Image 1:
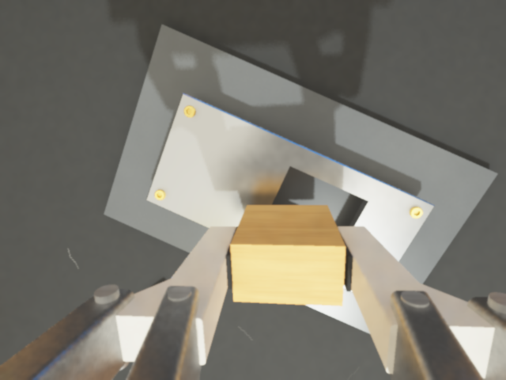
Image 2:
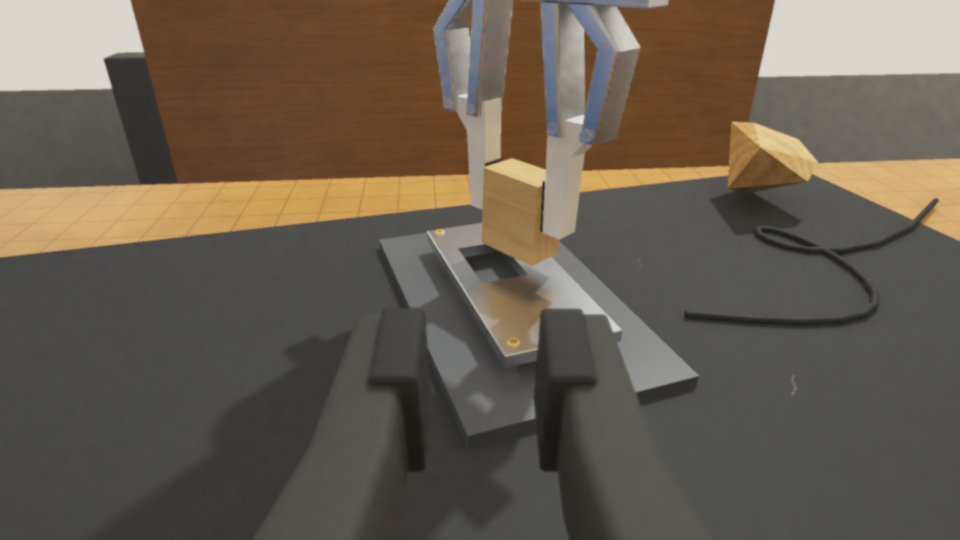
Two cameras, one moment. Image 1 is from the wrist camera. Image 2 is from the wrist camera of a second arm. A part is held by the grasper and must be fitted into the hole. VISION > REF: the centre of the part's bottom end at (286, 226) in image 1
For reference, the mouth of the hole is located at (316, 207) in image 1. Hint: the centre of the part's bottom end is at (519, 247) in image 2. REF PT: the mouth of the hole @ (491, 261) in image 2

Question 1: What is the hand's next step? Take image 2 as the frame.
Twist the part 25° clockwise, as seen from its back end. Move the part 13 mm left and 5 mm away from the camera. Then slide it straight in.
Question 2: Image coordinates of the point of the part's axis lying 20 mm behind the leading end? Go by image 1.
(286, 249)
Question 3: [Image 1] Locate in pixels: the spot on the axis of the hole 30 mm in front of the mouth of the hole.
(327, 234)
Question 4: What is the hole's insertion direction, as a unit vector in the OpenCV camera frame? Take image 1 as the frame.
[0.11, -0.24, 0.96]
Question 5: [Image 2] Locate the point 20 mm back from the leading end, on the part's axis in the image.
(522, 207)
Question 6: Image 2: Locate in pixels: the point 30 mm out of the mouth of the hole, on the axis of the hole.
(492, 202)
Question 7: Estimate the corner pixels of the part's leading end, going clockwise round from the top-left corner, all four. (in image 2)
(481, 242), (508, 231), (558, 253), (531, 266)
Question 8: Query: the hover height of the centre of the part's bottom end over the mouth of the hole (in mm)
10
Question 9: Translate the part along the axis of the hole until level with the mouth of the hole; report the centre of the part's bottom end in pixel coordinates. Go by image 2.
(518, 266)
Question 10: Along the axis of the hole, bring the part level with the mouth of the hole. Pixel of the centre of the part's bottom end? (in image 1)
(286, 218)
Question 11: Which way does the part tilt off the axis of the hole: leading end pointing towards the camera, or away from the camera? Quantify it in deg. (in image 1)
1° towards
